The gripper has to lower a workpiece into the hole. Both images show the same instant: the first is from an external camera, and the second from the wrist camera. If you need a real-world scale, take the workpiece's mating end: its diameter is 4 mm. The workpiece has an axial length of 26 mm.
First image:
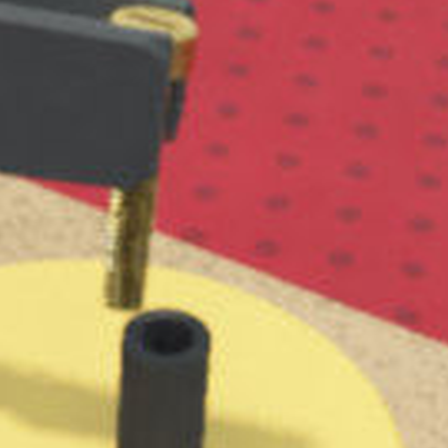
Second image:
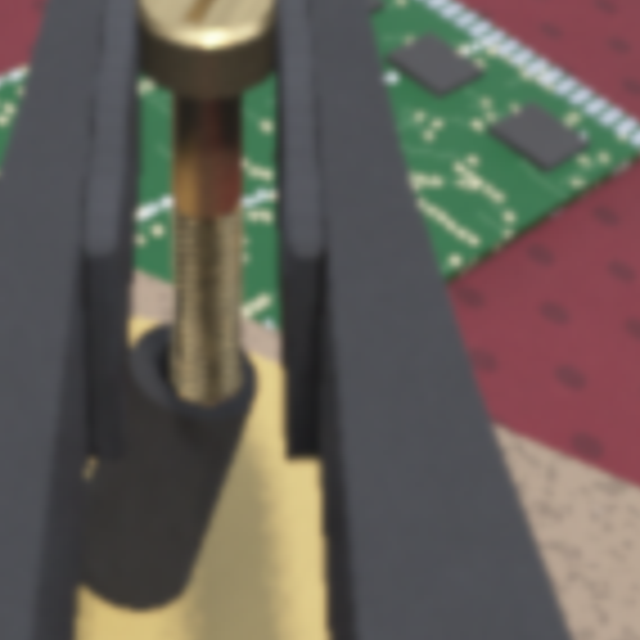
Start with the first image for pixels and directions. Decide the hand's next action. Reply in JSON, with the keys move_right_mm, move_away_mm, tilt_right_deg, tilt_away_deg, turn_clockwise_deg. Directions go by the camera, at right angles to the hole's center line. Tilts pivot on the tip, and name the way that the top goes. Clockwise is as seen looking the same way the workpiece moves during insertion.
{"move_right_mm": 4.0, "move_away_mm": -0.6, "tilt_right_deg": -3, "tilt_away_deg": -15, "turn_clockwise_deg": 0}
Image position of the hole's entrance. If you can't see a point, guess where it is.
(166, 336)
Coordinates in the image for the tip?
(122, 304)
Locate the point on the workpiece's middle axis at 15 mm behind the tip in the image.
(139, 146)
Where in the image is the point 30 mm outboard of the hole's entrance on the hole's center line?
(184, 55)
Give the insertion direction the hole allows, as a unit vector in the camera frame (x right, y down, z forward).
[-0.09, 0.73, 0.67]
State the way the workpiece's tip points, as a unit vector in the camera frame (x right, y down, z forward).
[-0.13, 0.88, 0.46]
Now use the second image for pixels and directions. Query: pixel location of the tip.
(207, 381)
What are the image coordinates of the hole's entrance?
(195, 369)
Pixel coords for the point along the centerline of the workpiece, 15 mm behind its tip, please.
(207, 172)
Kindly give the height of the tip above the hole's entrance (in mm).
3.0
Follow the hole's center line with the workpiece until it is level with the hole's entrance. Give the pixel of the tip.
(195, 417)
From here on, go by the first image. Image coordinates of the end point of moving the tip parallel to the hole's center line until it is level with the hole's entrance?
(121, 329)
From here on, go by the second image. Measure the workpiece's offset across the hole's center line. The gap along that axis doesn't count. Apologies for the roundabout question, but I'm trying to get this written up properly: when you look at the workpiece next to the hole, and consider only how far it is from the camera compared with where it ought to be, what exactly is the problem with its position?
It's too close to the camera
